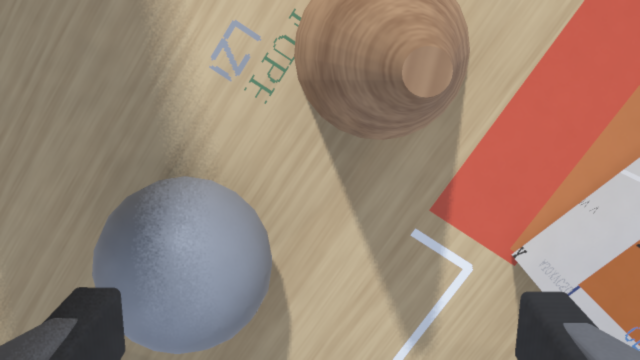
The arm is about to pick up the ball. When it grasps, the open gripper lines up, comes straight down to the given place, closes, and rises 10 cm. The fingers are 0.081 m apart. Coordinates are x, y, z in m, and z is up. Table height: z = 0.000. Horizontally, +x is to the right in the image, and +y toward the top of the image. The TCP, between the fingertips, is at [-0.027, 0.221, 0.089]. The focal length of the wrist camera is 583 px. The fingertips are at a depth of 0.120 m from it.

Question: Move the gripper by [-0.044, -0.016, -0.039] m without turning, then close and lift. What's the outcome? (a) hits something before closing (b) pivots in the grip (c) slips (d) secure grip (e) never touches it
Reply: c

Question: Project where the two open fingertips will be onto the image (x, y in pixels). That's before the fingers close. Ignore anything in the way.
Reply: [18, 303] and [309, 306]
